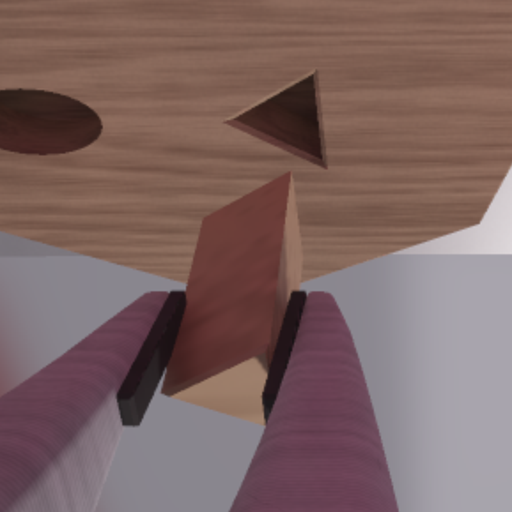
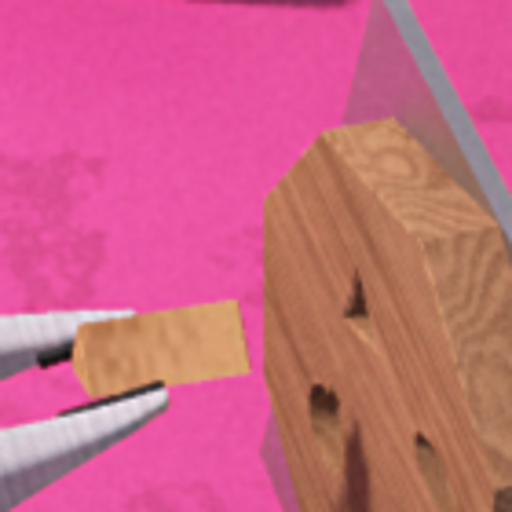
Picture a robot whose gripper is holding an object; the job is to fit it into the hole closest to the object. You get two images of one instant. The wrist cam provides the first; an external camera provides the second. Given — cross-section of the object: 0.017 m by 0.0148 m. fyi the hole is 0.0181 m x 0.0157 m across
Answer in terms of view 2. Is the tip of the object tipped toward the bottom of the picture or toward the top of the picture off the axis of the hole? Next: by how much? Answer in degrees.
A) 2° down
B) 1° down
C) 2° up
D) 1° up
A
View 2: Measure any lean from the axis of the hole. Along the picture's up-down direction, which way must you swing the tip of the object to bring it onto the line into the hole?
Upward
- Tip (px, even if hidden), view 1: [266, 213]
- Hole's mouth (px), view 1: [289, 121]
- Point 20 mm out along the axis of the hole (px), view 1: [274, 183]
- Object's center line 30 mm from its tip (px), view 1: [245, 348]
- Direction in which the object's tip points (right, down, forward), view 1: [-0.05, -0.66, 0.75]
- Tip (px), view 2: [240, 338]
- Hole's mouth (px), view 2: [359, 313]
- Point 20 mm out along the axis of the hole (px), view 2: [276, 330]
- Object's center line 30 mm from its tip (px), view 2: [112, 357]
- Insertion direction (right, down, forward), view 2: [0.97, -0.19, 0.12]
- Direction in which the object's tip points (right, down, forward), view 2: [0.98, -0.15, 0.09]
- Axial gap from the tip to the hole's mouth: 2.9 cm
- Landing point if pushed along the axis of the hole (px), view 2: [358, 314]
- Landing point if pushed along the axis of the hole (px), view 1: [288, 120]
